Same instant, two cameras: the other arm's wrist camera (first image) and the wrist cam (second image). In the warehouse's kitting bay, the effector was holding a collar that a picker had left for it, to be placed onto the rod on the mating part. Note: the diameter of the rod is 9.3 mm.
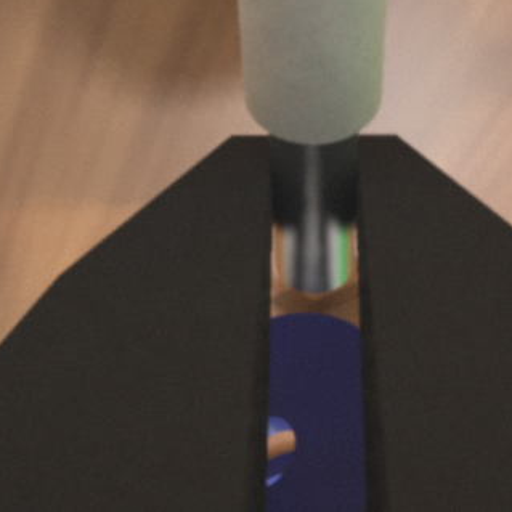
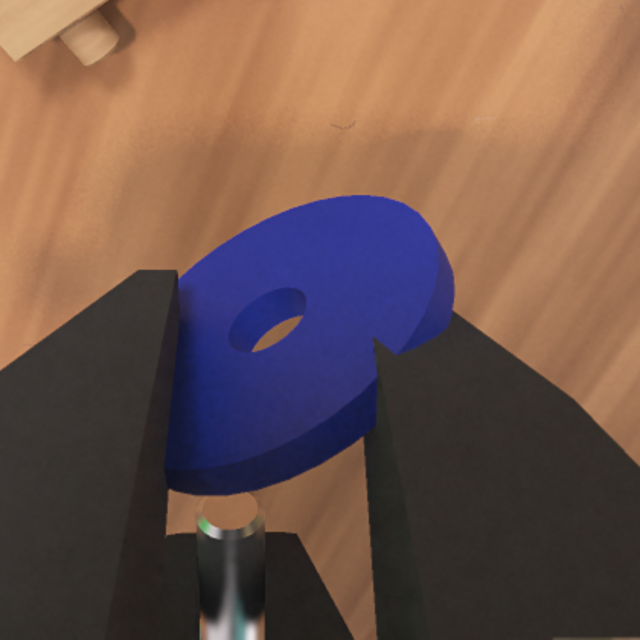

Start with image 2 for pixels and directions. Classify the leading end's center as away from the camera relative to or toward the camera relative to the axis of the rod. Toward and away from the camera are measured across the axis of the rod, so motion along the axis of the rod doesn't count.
Toward
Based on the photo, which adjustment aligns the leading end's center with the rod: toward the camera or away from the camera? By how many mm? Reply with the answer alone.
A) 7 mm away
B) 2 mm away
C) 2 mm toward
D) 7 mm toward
A
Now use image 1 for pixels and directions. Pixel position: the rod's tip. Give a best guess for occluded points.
(314, 264)
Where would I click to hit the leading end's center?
(262, 452)
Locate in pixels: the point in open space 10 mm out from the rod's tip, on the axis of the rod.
(315, 312)
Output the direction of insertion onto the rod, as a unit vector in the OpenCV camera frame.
[0.01, -0.70, -0.71]
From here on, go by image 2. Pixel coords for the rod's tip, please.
(230, 508)
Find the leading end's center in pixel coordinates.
(286, 347)
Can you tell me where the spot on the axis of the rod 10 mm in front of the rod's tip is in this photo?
(228, 454)
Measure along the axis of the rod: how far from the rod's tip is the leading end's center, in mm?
33 mm
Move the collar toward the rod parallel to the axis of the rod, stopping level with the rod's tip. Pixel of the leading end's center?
(284, 546)
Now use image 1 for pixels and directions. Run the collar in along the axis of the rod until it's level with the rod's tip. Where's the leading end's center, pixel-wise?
(251, 313)
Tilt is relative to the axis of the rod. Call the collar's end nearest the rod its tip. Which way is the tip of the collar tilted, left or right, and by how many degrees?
Left, 29 degrees
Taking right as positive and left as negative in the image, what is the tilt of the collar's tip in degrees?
-29°
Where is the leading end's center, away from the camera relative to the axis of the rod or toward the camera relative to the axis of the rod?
Toward
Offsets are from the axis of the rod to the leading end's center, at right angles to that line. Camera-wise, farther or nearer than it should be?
Nearer
